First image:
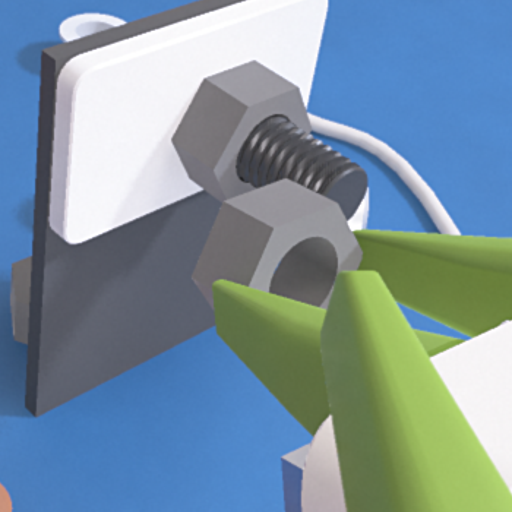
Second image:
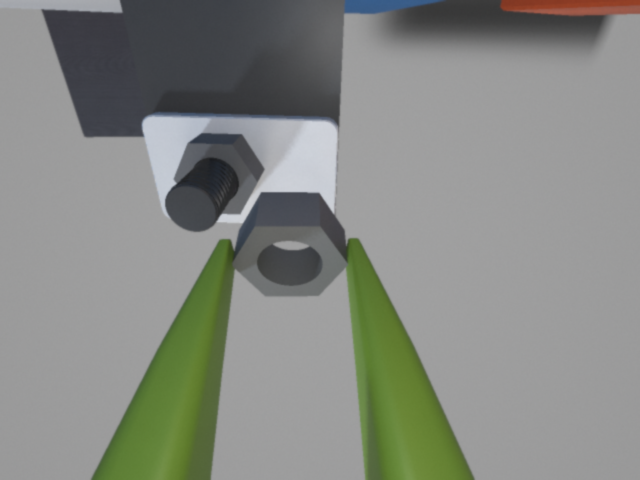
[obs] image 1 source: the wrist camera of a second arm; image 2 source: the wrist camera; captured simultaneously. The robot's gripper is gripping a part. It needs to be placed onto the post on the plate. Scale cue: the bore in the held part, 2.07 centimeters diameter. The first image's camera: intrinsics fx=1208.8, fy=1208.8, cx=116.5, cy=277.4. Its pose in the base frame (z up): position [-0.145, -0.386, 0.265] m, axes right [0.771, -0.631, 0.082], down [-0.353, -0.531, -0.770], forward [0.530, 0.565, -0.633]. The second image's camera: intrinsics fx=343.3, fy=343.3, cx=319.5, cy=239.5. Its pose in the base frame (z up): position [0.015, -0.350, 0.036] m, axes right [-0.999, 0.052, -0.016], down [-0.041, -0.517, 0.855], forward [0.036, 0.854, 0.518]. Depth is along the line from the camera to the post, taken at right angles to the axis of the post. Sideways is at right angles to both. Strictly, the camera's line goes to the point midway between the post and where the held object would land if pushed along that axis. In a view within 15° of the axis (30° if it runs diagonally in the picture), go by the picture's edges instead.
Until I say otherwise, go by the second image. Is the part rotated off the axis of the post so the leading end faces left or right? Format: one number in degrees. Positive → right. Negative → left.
-10

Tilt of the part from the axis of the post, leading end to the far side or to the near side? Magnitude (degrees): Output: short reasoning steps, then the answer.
Leading end at (292, 229)
10 mm back along its center line: (290, 249)
If it were straight, that would be at (288, 244)
The difference has a component of 3.7 px to the far side
At about 2.6 px/mm, that's 3.7 / 2.6 = 1.4 mm
Its back end leans asin(1.4 / 10) = 8° that way, so its leading end points to the near side
So: Near side, 8°

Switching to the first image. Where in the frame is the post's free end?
(343, 201)

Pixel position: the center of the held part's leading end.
(253, 251)

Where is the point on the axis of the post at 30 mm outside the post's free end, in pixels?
(435, 264)

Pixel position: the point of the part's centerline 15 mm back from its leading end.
(297, 276)

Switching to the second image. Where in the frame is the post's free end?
(190, 209)

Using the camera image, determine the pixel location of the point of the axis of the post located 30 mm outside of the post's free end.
(151, 255)

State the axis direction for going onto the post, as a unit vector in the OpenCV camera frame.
[0.05, -0.52, 0.85]

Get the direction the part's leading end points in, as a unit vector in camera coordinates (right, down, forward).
[-0.02, -0.68, 0.73]

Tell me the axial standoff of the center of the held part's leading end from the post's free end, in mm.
5.0 mm

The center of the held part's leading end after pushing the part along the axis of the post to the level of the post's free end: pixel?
(293, 222)

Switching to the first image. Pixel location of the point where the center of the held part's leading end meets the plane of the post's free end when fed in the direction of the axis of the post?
(238, 240)
